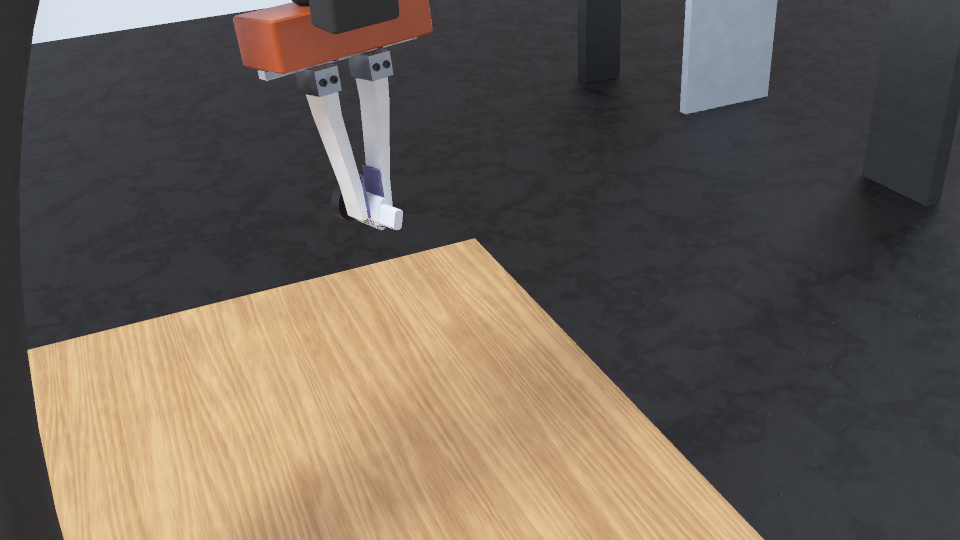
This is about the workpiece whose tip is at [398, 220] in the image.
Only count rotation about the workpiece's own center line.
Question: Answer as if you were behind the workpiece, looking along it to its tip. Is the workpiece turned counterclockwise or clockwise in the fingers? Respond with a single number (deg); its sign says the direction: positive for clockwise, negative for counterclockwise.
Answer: -17
